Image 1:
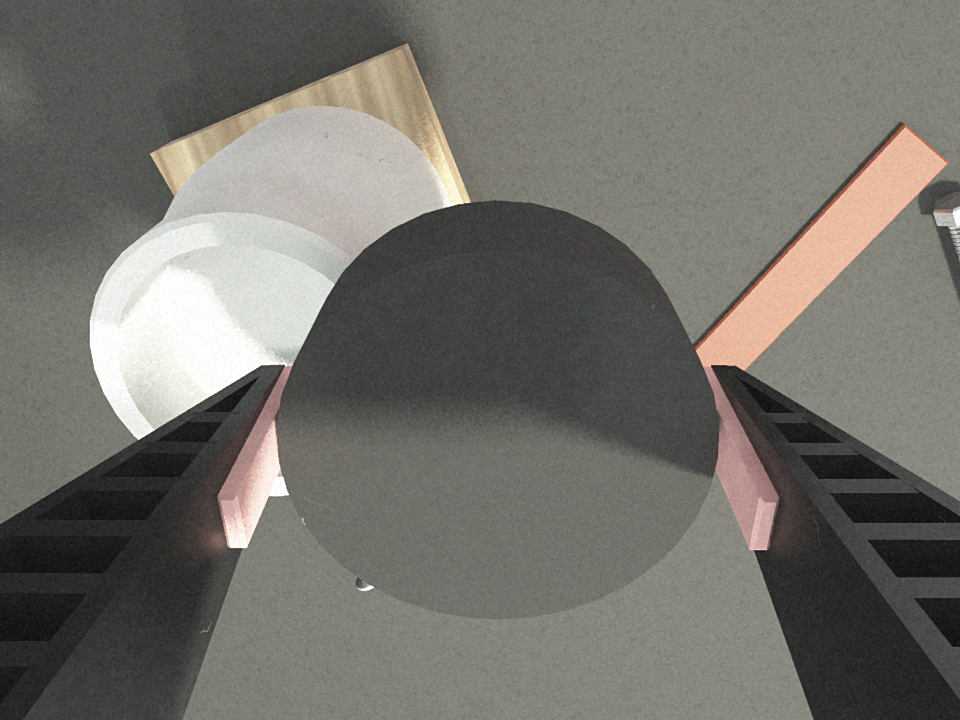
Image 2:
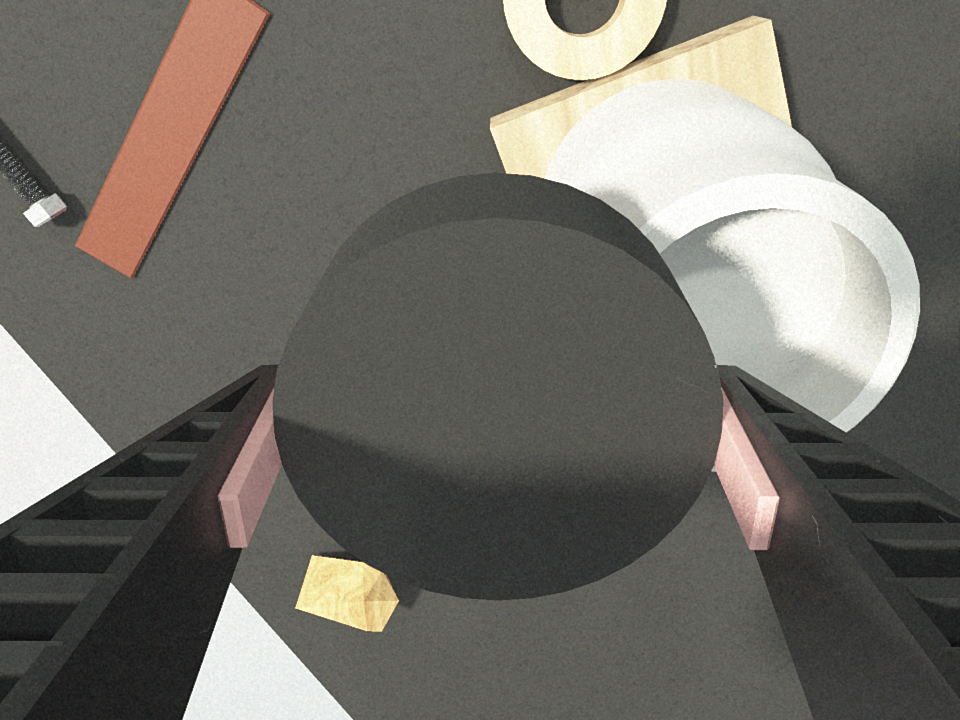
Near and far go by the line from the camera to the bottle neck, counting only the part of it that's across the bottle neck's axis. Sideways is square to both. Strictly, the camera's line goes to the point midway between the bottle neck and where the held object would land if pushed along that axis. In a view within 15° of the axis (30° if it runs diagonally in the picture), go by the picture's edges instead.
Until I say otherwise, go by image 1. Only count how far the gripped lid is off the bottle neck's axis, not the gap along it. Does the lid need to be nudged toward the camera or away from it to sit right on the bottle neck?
Away from it
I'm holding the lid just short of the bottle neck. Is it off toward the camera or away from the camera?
It's off toward the camera.
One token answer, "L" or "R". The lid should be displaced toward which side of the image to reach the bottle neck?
L
